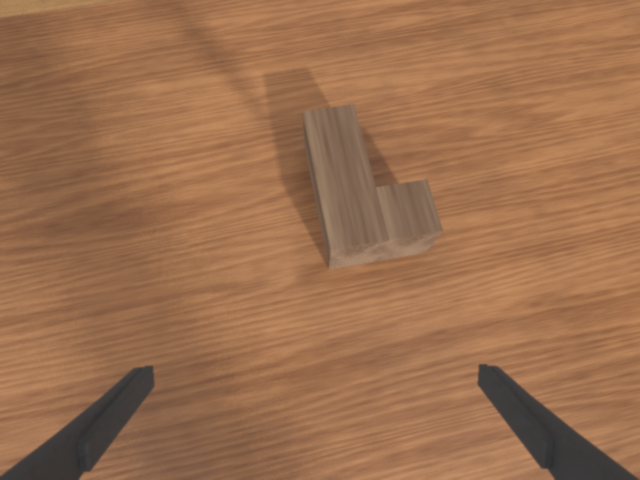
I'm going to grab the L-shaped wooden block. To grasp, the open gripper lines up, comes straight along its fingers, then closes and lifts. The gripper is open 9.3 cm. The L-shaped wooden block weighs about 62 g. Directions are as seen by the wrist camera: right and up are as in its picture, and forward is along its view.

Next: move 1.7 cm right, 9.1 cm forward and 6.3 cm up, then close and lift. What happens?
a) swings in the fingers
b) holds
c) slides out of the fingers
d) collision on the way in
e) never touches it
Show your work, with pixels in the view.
Open fingertips: (260, 192) and (443, 192)
Their height above the table: 3.2 cm
Way in: clear.
The fingers overlap it by 0.3 cm from their tips.
Width at the pads: 5.6 cm
Once gripped, the pads press on it about 10° from head-on.
Weight: about 62 g
Center of mass: (356, 195)
The pads can hold that.
Answer: b

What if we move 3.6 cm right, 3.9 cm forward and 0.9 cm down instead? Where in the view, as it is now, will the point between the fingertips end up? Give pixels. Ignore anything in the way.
(411, 364)

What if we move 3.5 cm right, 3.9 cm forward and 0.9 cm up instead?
(408, 316)
